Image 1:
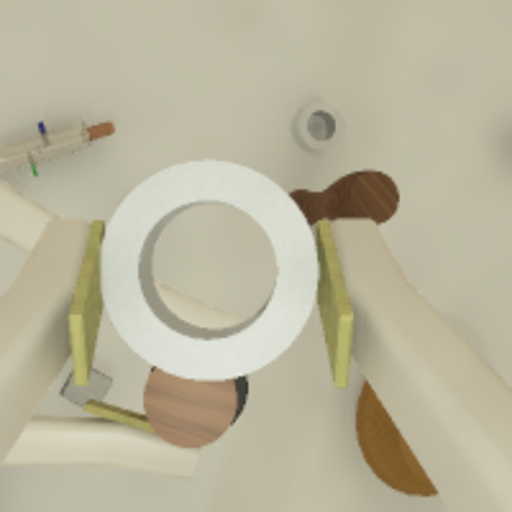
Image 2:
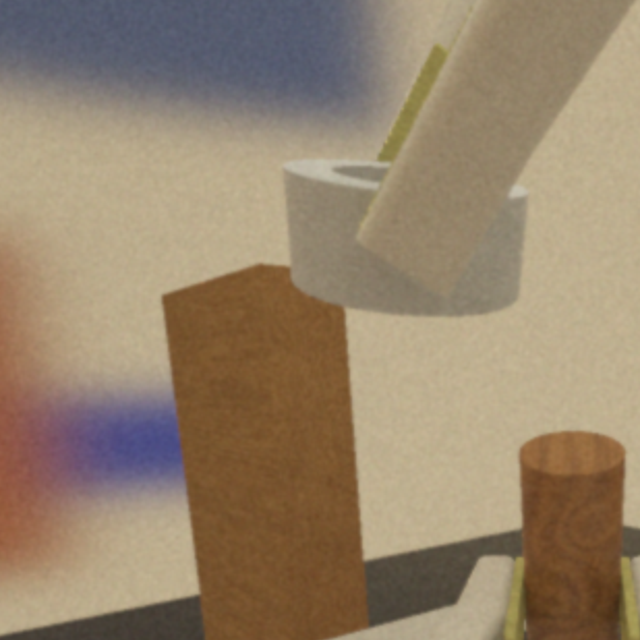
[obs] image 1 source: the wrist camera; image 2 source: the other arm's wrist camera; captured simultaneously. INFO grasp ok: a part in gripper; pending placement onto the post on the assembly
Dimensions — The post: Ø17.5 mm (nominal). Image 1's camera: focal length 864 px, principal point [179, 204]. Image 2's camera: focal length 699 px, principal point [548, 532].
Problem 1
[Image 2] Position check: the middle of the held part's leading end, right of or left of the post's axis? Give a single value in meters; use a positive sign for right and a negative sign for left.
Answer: -0.0233
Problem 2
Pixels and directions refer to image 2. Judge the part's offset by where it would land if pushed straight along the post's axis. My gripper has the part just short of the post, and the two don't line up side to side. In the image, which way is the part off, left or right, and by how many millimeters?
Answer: Left, 23.3 mm
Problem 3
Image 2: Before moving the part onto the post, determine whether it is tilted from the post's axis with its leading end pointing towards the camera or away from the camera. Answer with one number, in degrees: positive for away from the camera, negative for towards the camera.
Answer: 2
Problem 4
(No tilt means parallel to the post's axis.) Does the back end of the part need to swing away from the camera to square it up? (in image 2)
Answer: Yes
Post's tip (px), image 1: [189, 399]
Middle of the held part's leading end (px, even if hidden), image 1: [213, 265]
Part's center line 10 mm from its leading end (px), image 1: [209, 268]
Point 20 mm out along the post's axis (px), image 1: [184, 408]
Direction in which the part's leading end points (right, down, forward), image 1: [0.11, 0.03, 0.99]
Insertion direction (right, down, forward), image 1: [0.06, 0.15, 0.99]
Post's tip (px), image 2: [572, 451]
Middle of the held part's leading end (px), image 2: [409, 285]
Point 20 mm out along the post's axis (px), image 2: [572, 328]
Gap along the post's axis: 0.0267 m
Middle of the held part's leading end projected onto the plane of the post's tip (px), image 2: [428, 456]
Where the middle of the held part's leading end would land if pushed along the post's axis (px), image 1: [216, 277]
